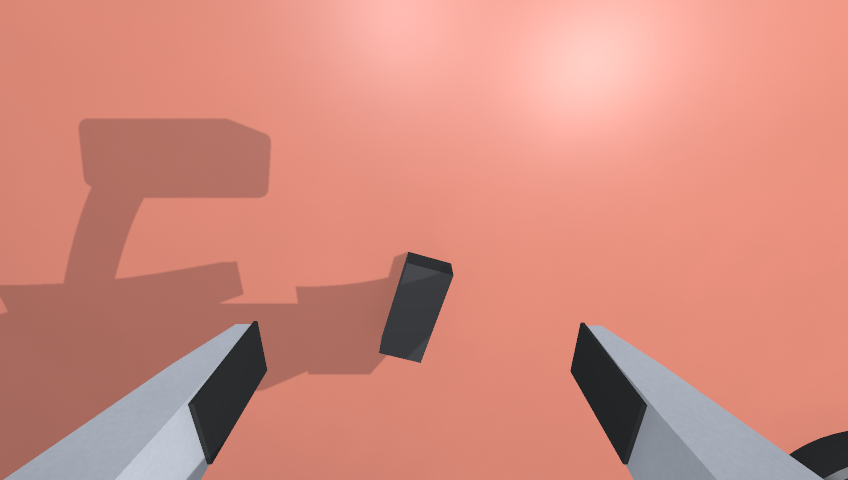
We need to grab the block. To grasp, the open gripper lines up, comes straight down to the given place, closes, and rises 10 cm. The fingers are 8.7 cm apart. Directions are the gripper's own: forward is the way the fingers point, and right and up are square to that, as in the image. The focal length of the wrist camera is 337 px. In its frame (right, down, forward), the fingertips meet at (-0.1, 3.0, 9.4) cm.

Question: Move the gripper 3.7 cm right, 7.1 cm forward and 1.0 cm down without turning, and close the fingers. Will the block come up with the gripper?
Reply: No.
